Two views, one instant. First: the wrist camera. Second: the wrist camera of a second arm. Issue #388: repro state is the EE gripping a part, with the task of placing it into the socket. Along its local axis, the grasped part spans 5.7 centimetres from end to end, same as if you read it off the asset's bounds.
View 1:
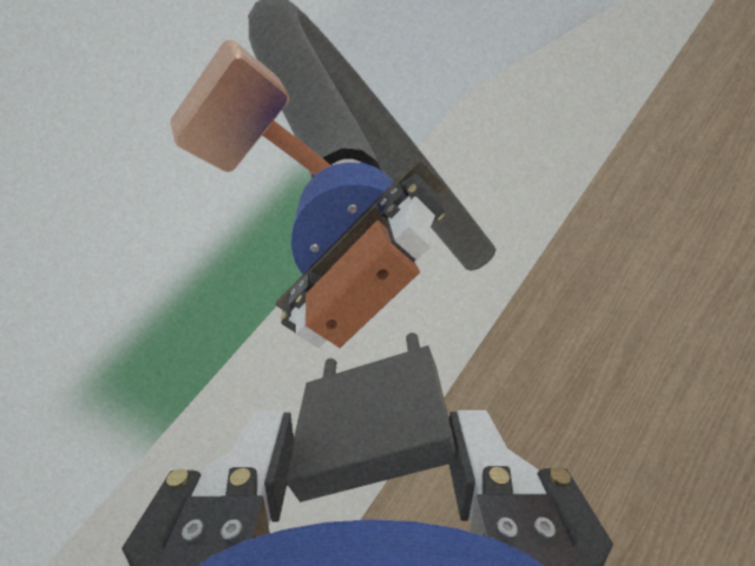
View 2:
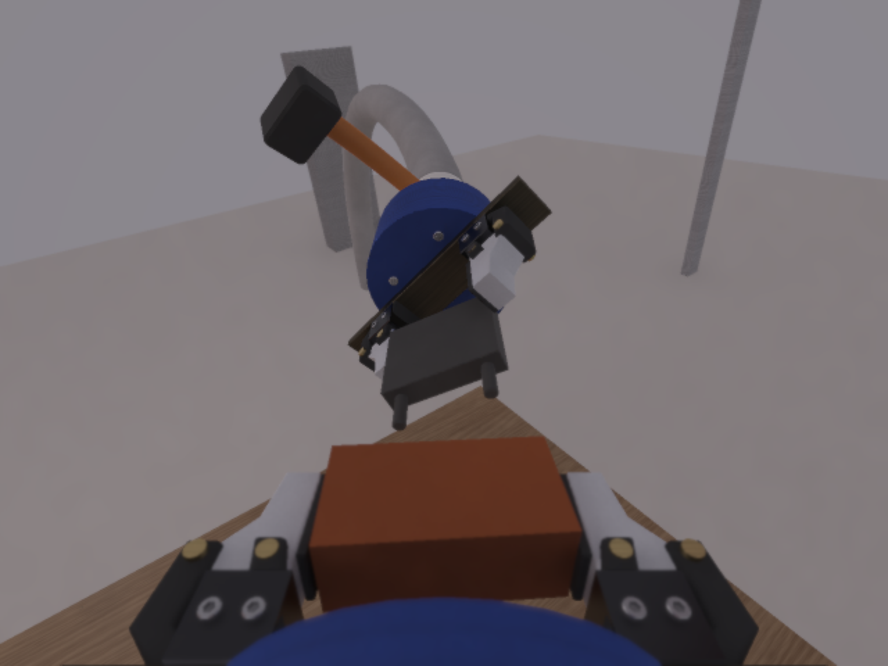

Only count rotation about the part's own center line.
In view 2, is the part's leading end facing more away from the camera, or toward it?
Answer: toward

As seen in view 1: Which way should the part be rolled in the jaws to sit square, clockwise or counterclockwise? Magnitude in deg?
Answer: clockwise, 21°

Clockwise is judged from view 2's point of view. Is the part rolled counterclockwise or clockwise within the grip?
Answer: clockwise

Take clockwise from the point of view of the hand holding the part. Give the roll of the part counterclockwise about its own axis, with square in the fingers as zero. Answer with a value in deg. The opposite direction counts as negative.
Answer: 21
